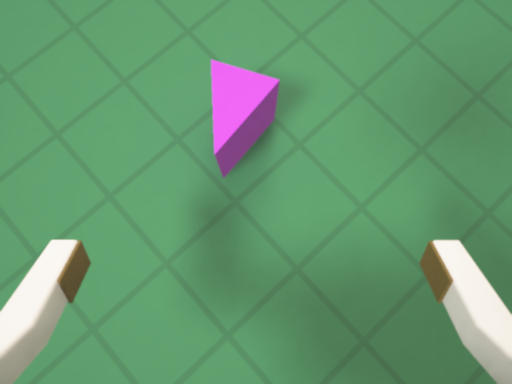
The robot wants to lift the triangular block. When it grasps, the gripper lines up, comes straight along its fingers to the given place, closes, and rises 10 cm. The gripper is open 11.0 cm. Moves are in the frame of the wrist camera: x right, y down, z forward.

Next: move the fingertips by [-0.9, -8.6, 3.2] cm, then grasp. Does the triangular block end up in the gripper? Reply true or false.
false

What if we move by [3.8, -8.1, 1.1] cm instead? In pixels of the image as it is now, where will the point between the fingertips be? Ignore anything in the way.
[360, 20]

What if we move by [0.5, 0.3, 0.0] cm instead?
[269, 262]

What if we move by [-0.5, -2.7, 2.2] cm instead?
[241, 172]

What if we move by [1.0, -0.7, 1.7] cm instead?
[281, 226]

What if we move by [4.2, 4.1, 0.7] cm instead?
[375, 367]

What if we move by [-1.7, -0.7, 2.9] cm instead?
[212, 221]

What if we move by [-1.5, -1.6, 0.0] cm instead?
[210, 203]

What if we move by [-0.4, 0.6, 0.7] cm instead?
[244, 264]
